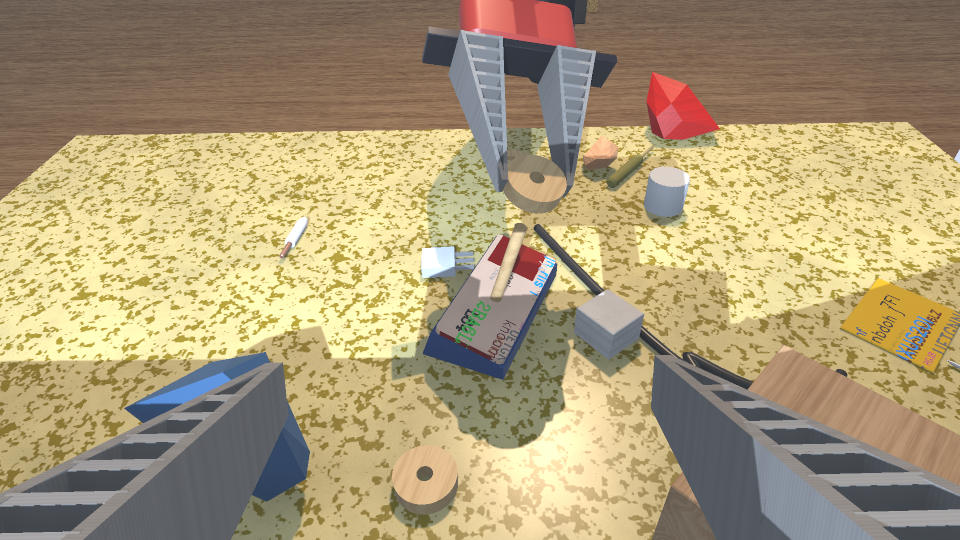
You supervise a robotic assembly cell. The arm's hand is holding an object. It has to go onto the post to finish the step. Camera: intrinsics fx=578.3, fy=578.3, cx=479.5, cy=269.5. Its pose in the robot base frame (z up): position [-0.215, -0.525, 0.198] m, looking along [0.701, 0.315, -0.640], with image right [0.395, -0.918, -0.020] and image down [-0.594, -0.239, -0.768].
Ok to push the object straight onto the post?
No. Tilt the object's rear end 4° to the left and 10° further from the camera, pivoting on its leading end. Move the object 1.3 mm to the right. Then guide it straight on.
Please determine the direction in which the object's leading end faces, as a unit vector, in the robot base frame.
[0.17, 0.33, -0.93]
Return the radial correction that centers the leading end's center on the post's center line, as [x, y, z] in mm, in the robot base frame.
[0.1, -1.3, -0.3]
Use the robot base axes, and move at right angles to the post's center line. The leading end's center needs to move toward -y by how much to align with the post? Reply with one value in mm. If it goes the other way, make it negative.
1.3
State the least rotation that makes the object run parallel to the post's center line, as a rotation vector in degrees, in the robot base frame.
[-5, 9, 2]
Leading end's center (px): (531, 189)
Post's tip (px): (520, 227)
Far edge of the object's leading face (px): (539, 169)
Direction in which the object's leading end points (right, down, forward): [-0.22, 0.53, 0.82]
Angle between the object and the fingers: 82°
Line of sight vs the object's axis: 45°
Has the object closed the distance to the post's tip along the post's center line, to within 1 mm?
No
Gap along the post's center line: 27.6 mm
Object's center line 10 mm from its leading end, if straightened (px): (536, 175)
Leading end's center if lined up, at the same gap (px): (533, 190)
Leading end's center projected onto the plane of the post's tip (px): (518, 226)
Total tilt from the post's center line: 11°
